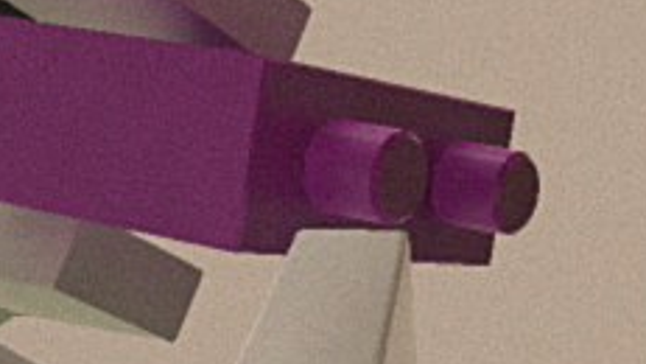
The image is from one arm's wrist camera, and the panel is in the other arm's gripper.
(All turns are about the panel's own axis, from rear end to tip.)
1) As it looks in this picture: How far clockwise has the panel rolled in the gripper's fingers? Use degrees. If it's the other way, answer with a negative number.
-17

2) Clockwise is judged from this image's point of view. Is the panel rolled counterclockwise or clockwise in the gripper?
counterclockwise
